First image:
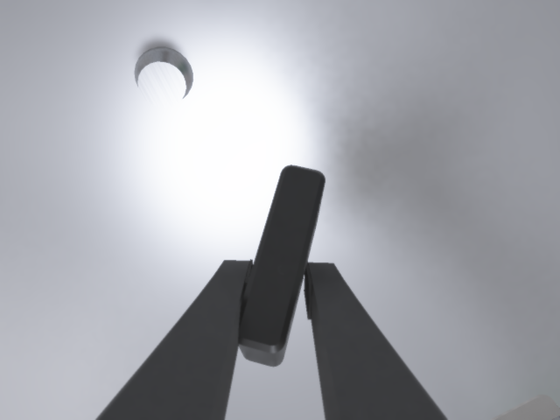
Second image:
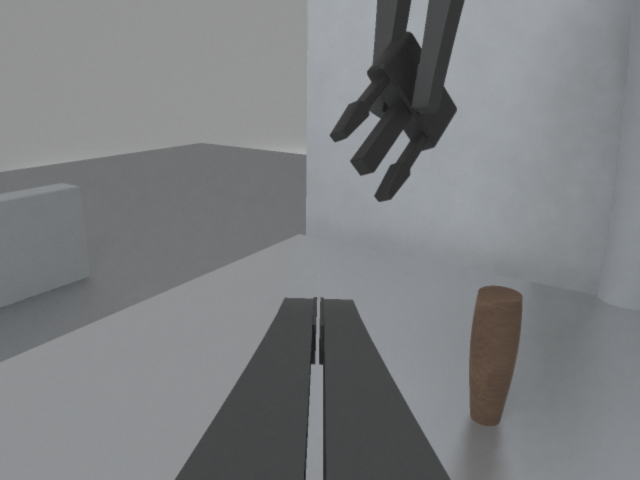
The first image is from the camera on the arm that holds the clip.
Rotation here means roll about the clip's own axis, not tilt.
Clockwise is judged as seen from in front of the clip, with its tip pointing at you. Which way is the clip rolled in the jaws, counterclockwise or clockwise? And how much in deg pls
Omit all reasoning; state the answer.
Counterclockwise, 13.2°
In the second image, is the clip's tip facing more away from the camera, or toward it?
Toward
